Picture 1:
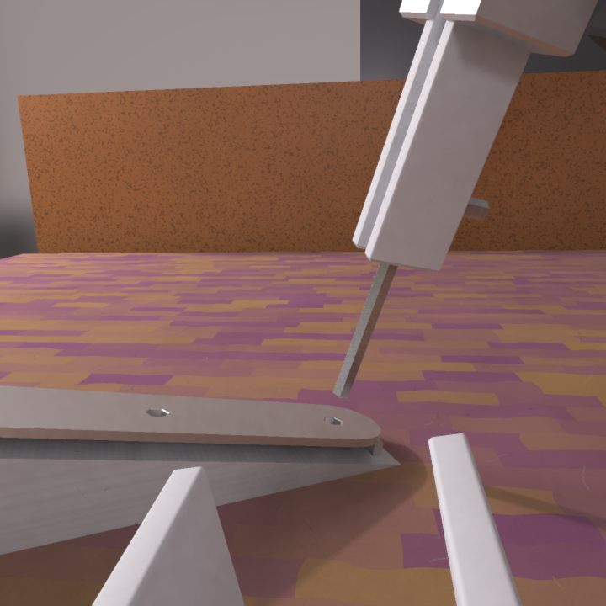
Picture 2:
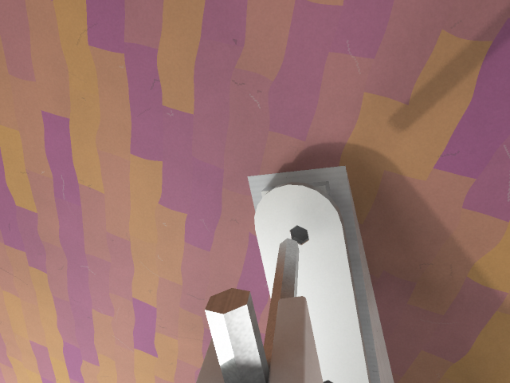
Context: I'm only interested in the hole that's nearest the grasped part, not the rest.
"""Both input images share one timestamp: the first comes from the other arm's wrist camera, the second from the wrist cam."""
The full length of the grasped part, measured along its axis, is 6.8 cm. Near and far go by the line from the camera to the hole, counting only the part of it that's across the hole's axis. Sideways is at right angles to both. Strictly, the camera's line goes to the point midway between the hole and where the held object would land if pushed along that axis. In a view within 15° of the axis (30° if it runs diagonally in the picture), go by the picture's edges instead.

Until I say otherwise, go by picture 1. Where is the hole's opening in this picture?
(333, 420)

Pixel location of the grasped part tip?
(340, 393)

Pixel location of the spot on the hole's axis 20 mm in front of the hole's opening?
(345, 360)

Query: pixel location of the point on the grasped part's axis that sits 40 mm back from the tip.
(383, 280)

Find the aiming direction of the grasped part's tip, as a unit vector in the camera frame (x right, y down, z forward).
[-0.28, 0.88, 0.39]

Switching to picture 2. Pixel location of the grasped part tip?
(289, 246)

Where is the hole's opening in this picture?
(299, 235)

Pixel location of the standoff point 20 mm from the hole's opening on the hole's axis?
(276, 267)

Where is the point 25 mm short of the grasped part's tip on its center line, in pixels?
(284, 293)

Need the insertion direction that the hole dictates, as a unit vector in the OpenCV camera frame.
[0.38, -0.31, 0.87]

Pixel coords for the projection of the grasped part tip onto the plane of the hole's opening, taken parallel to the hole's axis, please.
(299, 233)

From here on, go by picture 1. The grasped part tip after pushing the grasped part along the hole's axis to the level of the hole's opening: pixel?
(334, 421)

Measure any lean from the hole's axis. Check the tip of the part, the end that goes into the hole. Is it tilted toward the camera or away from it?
Away from it

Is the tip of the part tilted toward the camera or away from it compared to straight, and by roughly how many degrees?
Away from the camera, 14.0°

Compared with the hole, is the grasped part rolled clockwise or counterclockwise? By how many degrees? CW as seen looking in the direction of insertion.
0.0°
